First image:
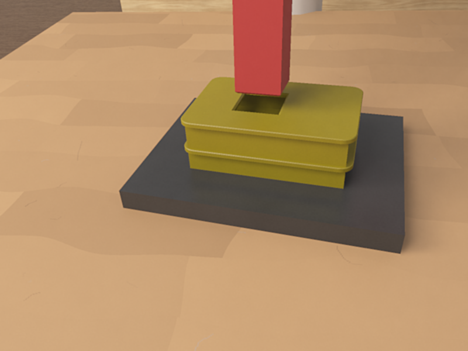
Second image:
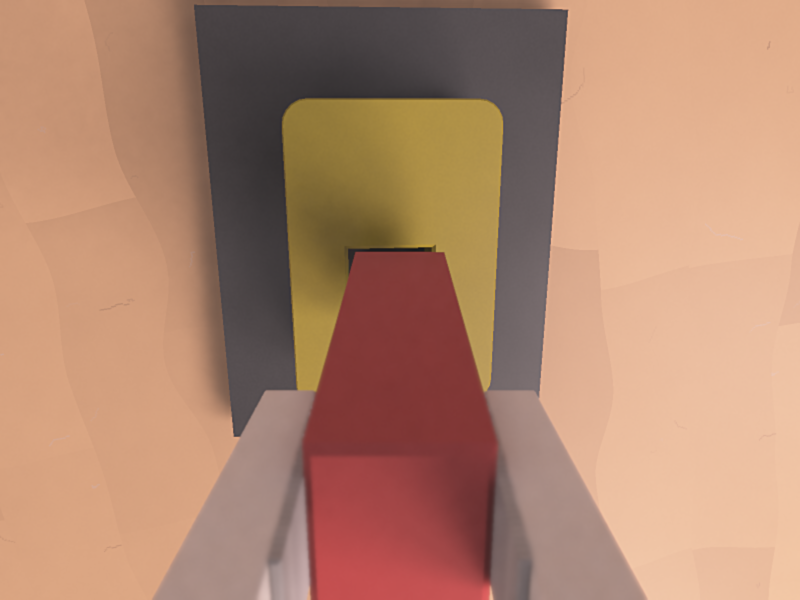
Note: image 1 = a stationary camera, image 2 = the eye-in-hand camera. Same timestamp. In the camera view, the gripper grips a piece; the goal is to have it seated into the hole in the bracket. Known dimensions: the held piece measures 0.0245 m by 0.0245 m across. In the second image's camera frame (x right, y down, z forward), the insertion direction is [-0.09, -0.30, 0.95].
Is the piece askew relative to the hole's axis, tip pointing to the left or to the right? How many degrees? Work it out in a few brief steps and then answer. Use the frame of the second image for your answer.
Tip at (399, 293)
50 mm back along its center line: (399, 365)
If it were straight, that would be at (421, 363)
The difference has a component of 21.2 px to the left
At about 4.81 px/mm, that's 21.2 / 4.81 = 4.4 mm
Its rear end leans asin(4.4 / 50) = 5° that way, so its tip points to the right
Final answer: Right, 5°
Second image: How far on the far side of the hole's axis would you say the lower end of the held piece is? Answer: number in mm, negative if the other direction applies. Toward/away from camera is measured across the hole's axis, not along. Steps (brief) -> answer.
The second image: tip at (399, 293), hole at (390, 289)
The first image: tip at (262, 87), hole at (261, 101)
Let g be the gap along the axis, d the offset away from the second image's camera, and s the offset to the right in the second image
s ≈ 2.3 mm
In the second image it looks 1.8 mm out along the axis: 0.3 g + 0.95 d - 0.02 s = 1.8
In the first image it looks 7.4 mm out along the axis: 0.9 g - 0.01 d - 0.45 s = 7.4
Solving: g = 9.4 mm, d = -1.0 mm
Final answer: -1.0
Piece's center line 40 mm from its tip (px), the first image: (263, 10)
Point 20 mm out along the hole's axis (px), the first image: (260, 67)
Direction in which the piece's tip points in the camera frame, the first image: [0.03, 0.86, 0.51]
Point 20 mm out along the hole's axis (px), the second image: (396, 310)
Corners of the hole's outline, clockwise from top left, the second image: (348, 249), (432, 247), (431, 326), (350, 329)
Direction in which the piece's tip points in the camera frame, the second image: [0.00, -0.31, 0.95]
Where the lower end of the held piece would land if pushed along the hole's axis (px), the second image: (397, 283)
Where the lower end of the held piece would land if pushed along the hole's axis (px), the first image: (263, 103)
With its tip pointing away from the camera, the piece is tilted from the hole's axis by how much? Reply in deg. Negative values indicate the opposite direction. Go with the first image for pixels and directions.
-5
